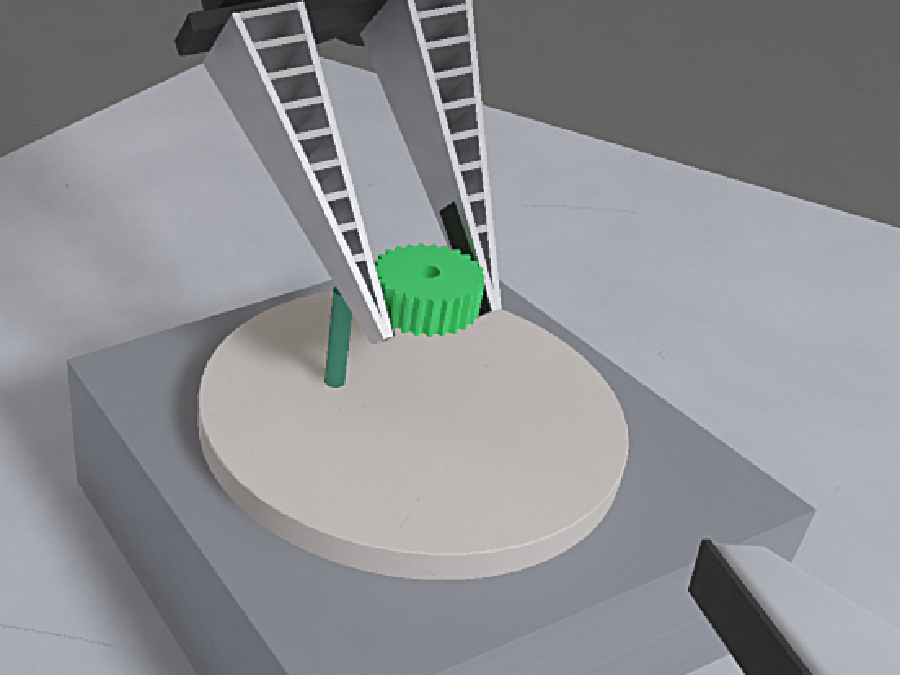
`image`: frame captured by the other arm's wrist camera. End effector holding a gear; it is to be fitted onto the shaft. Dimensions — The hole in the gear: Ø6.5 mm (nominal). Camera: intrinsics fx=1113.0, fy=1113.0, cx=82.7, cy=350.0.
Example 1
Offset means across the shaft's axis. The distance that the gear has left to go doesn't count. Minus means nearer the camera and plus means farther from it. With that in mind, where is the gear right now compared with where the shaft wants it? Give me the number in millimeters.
-4.0 mm
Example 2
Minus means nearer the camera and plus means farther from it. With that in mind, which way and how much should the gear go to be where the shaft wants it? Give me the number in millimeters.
+4.0 mm
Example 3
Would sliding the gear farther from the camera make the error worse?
No
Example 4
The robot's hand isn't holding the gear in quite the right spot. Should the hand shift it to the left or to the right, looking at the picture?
It should shift it to the left.
